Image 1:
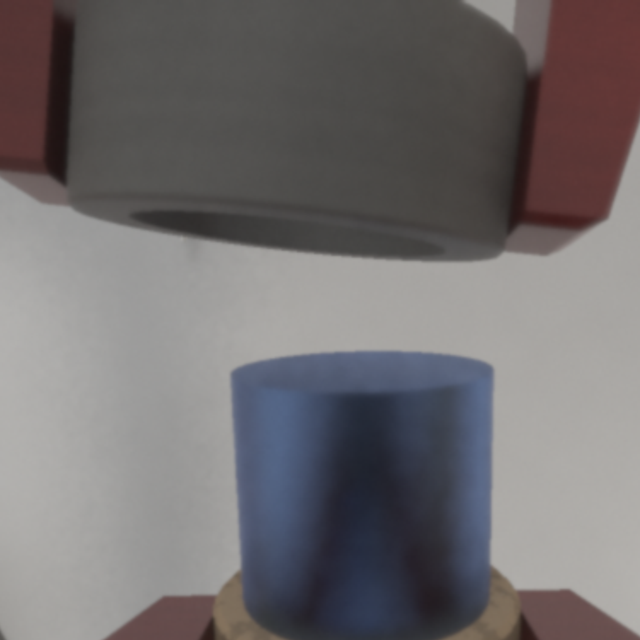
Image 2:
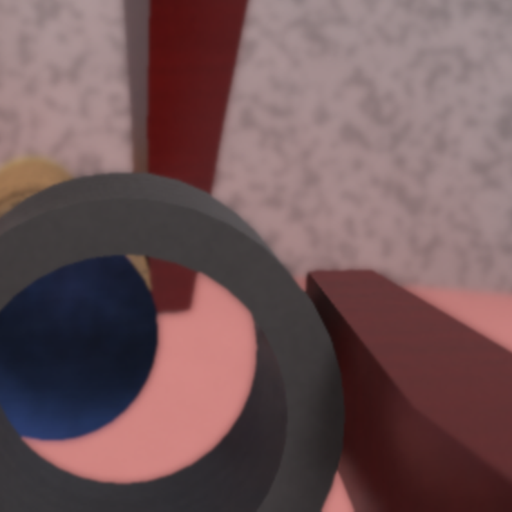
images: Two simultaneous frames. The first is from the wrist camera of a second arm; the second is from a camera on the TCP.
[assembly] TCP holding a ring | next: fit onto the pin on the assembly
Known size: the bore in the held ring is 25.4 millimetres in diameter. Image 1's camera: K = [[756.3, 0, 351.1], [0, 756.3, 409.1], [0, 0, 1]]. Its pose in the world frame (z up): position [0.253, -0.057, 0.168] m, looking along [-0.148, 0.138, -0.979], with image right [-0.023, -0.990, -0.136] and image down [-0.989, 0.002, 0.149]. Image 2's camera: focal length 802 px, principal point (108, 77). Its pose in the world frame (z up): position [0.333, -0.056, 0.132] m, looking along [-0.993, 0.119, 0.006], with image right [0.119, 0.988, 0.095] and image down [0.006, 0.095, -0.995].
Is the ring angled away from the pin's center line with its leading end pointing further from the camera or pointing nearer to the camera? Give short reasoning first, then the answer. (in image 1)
If it were straight, the ring would be seen about 91° from end-on
It's seen about 95° from end-on
Its tail end leans 95 - 91 = 4° further from the camera, so its leading end points nearer to the camera
So: Nearer
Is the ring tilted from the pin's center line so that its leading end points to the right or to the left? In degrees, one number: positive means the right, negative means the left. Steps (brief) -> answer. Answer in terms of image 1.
Leading end at (290, 236)
10 mm back along its center line: (302, 108)
If it were straight, that would be at (285, 105)
The difference has a component of 16.1 px to the right
At about 12.69 px/mm, that's 16.1 / 12.69 = 1.3 mm
Its tail end leans asin(1.3 / 10) = 7° that way, so its leading end points to the left
So: -7
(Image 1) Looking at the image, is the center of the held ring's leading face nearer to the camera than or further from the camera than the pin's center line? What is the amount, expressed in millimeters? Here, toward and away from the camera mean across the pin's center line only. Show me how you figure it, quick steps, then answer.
Image 1: leading end at (290, 236), pin at (361, 368)
Image 2: leading end at (121, 350), pin at (57, 335)
Let g be the gap along the axis, d the offset away from image 1's camera, and s the offset to the right in image 1
s ≈ -5.6 mm
In image 1 it looks 10.8 mm out along the axis: 0.99 g + 0.16 d + 0.01 s = 10.8
In image 2 it looks 2.7 mm out along the axis: 0.26 g + 0.96 d - 0.12 s = 2.7
Solving: g = 11.1 mm, d = -0.9 mm
So: Nearer, 0.9 mm
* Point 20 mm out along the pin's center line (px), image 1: (356, 121)
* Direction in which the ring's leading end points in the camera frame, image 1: [-0.10, 0.99, 0.13]
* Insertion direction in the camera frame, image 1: [0.02, 0.98, 0.21]
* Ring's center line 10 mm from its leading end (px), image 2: (123, 395)
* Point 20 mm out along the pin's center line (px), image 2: (70, 399)
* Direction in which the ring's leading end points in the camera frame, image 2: [0.00, -0.03, 1.00]
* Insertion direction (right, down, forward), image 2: [-0.12, 0.06, 0.99]
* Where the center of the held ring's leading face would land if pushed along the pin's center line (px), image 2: (108, 321)
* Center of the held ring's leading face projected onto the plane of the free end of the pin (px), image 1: (296, 371)
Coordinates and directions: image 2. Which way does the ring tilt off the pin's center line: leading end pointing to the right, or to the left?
Right
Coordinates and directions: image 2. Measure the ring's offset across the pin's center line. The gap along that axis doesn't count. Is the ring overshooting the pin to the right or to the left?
right
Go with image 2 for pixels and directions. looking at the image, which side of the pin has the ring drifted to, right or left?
right
